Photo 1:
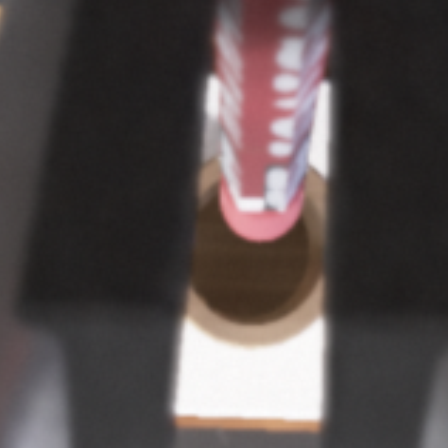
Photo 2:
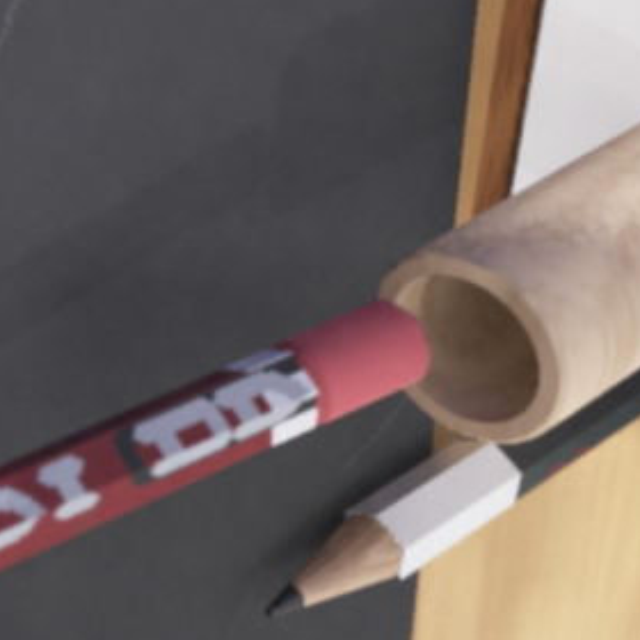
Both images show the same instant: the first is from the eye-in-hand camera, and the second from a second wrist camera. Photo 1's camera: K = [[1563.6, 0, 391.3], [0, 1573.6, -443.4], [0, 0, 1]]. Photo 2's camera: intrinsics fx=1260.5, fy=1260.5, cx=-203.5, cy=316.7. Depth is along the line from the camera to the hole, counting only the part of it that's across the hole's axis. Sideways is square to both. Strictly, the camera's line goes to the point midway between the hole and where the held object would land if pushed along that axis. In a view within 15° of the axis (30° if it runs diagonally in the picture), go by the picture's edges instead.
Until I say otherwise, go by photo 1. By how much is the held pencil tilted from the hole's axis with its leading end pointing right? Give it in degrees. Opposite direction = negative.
1
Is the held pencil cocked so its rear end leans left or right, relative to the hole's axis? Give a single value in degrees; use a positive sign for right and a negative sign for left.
-1
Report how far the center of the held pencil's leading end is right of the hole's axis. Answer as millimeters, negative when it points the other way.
0
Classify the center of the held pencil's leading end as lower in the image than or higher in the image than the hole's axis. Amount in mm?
higher, 4 mm
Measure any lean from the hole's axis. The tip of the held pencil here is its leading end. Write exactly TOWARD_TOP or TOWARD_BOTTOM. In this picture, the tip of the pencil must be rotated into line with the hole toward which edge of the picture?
TOWARD_TOP
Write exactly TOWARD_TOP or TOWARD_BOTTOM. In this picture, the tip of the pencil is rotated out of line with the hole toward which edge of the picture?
TOWARD_BOTTOM
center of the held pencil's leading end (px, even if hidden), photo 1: (261, 199)
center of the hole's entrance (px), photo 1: (255, 245)
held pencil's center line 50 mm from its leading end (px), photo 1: (272, 40)
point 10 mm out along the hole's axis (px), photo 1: (258, 242)
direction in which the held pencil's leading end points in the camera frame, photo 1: [-0.08, 0.55, 0.83]
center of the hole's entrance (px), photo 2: (461, 349)
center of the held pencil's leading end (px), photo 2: (403, 336)
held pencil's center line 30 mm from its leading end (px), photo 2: (99, 472)
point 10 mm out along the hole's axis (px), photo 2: (378, 401)
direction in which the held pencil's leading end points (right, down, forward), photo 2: [0.91, -0.36, 0.21]
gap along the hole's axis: 2 mm
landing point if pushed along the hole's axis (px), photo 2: (420, 326)
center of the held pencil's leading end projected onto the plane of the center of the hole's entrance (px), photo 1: (261, 200)
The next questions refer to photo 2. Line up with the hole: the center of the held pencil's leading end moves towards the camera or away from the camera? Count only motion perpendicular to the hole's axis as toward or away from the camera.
towards
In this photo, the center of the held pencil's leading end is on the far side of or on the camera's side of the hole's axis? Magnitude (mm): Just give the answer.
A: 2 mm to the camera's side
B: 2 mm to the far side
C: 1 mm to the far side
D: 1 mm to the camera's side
B
